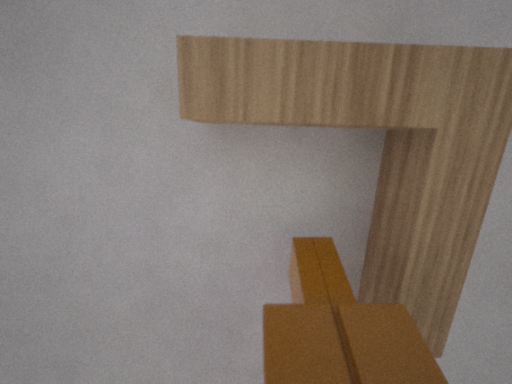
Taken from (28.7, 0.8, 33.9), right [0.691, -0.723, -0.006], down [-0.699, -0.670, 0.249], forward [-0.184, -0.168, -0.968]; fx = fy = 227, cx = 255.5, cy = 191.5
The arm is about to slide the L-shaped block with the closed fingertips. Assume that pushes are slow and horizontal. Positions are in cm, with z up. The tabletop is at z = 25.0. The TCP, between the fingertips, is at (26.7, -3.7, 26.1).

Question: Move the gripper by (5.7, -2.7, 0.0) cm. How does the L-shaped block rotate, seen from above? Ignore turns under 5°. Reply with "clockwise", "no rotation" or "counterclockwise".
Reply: counterclockwise
